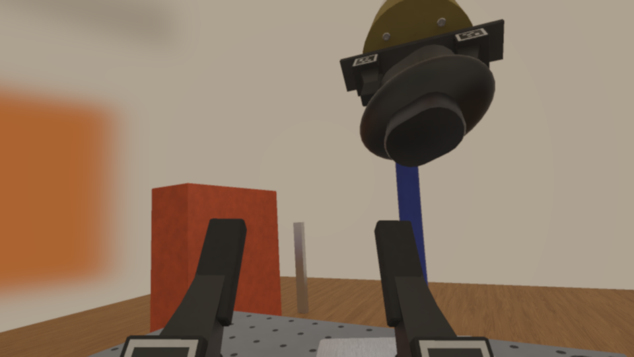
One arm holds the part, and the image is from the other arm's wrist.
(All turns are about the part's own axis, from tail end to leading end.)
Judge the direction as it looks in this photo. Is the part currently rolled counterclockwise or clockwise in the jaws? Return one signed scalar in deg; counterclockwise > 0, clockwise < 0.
+23

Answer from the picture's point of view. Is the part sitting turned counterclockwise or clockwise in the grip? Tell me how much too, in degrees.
counterclockwise, 23°
